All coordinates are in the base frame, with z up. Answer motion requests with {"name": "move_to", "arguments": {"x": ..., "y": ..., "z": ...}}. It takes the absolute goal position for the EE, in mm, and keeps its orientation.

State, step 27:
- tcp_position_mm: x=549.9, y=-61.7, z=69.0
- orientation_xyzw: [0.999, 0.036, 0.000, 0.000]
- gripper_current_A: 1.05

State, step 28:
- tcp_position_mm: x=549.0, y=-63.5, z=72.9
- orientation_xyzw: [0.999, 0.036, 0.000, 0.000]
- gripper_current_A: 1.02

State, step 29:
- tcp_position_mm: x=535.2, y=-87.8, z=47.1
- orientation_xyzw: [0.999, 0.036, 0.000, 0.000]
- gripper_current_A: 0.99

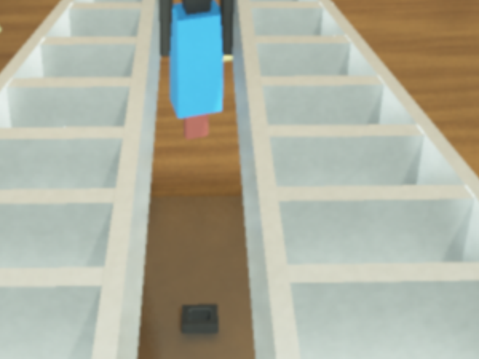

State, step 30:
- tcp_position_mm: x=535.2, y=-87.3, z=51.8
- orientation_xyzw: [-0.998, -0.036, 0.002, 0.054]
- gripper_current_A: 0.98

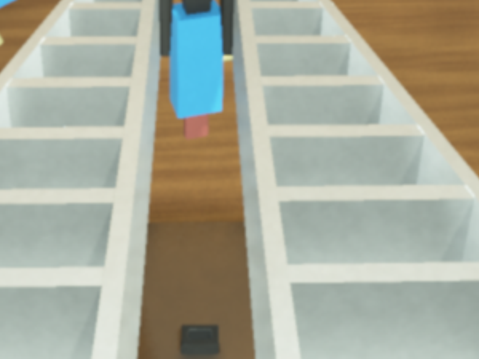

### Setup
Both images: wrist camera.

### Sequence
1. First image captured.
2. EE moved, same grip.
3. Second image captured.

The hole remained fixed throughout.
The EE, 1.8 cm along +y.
{"name": "move_to", "arguments": {"x": 535.2, "y": -69.3, "z": 51.8}}

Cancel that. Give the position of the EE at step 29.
x=535.2, y=-87.8, z=47.1
